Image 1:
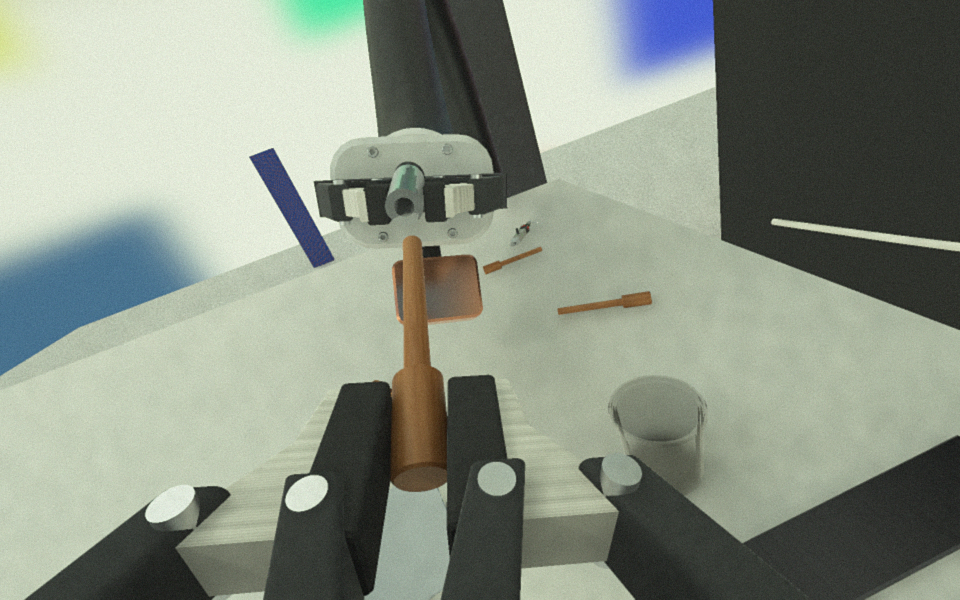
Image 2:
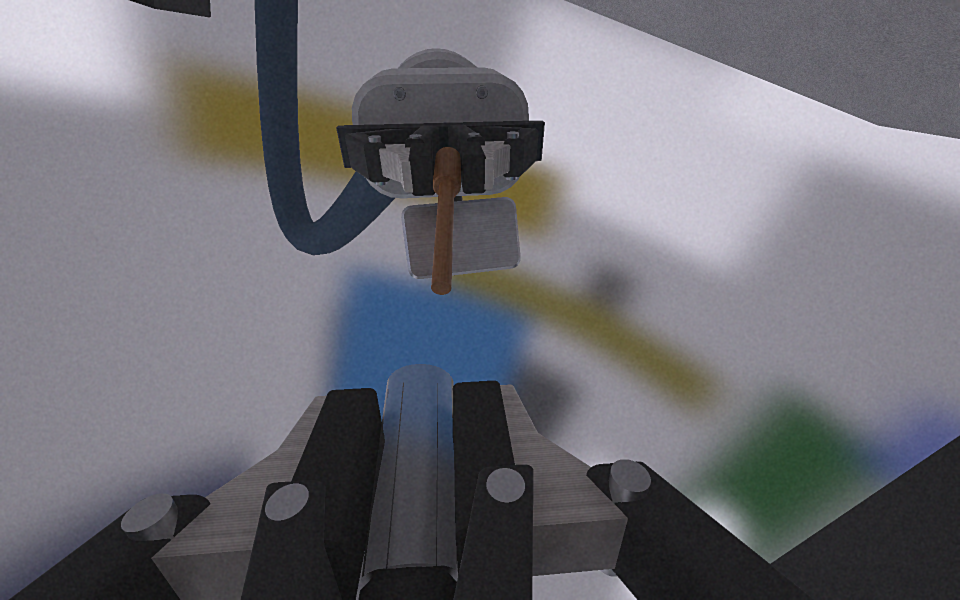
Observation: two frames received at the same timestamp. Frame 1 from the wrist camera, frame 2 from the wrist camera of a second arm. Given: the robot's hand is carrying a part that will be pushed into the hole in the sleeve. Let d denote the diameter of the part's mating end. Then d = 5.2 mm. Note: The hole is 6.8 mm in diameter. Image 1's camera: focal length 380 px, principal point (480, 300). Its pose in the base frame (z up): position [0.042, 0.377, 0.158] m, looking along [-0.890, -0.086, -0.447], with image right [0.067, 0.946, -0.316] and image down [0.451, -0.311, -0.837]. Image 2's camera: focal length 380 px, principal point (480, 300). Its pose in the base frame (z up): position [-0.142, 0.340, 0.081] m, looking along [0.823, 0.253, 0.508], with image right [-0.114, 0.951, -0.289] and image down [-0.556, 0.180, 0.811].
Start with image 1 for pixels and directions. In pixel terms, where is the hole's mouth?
(404, 207)
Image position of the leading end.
(412, 243)
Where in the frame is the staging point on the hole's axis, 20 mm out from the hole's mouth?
(400, 230)
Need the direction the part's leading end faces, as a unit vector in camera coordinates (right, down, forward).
[-0.15, -0.66, 0.74]
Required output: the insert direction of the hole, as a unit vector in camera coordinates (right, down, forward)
[-0.11, -0.55, 0.83]
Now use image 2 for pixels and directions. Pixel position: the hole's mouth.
(420, 385)
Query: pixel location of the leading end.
(441, 288)
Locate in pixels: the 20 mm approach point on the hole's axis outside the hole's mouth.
(424, 314)
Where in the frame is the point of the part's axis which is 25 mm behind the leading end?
(444, 226)
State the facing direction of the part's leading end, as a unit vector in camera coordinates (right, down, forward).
[0.03, 0.75, -0.66]
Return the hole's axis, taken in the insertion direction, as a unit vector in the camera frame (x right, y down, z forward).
[0.08, 0.65, -0.75]
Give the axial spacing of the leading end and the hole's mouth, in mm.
30.1
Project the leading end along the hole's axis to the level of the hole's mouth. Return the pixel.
(441, 385)
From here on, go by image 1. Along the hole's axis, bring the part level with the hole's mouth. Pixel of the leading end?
(416, 205)
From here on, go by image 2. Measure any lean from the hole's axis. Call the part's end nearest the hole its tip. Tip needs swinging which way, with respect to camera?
Toward the camera.
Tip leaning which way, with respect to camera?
Away from the camera.
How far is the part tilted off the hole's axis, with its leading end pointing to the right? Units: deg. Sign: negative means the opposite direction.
-2
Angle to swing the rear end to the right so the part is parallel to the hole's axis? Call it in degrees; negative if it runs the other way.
-2
